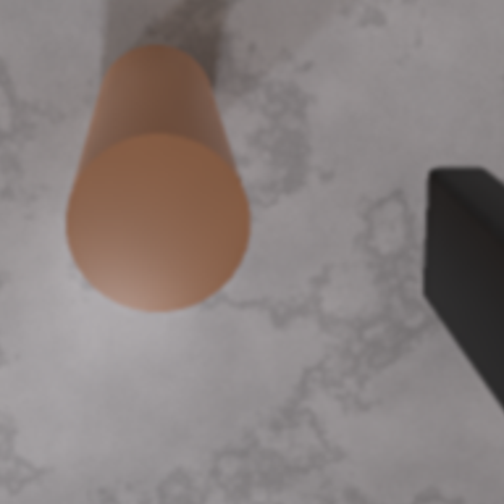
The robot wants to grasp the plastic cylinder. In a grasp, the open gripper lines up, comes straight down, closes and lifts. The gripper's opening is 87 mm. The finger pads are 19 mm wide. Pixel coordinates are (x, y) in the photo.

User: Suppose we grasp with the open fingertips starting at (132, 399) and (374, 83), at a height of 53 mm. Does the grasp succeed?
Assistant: No.
